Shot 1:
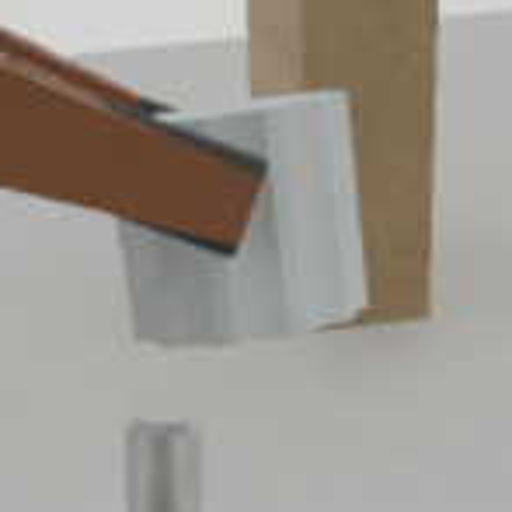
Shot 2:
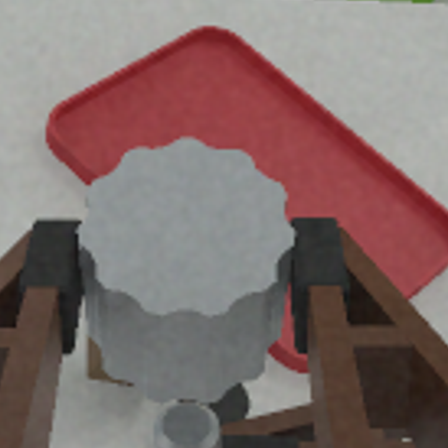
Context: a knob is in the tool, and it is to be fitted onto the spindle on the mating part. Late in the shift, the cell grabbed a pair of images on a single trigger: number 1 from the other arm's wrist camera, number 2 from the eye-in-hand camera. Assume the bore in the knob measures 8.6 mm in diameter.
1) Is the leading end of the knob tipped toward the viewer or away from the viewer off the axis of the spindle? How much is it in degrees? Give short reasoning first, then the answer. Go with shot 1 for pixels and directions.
If it were straight, the knob would be seen about 81° from end-on
It's seen about 80° from end-on
Its back end leans 81 - 80 = 1° toward the viewer, so its leading end points away from the viewer
Answer: Away, 1°
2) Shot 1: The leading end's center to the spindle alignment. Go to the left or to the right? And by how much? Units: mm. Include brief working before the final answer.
Leading end at (250, 320), spindle at (164, 416)
Gap along the axis ≈ 10.2 mm
Pushed straight on, it lands at (249, 417)
Its miss has a component of 84.7 px to the right
Scale that way ≈ 9.5 px/mm
Offset = 84.7 / 9.5 = 8.9 mm
Answer: Left, 8.9 mm
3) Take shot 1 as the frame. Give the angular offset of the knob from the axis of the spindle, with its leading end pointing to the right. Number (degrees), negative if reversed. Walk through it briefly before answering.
Leading end at (250, 320)
20 mm back along its center line: (224, 118)
If it were straight, that would be at (252, 115)
The difference has a component of 28.6 px to the left
At about 10.15 px/mm, that's 28.6 / 10.15 = 2.8 mm
Its back end leans asin(2.8 / 20) = 8° that way, so its leading end points to the right
Answer: 8
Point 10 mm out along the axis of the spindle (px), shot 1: (163, 320)
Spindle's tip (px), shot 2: (186, 424)
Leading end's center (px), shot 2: (184, 317)
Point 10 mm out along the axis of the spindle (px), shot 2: (185, 377)
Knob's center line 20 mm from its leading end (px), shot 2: (186, 228)
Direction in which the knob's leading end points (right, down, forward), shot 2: [-0.02, 0.59, 0.81]
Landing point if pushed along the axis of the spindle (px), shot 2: (185, 366)
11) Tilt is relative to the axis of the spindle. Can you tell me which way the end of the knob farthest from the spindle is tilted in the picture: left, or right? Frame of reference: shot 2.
Right
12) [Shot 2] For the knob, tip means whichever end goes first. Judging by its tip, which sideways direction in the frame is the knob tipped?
Left
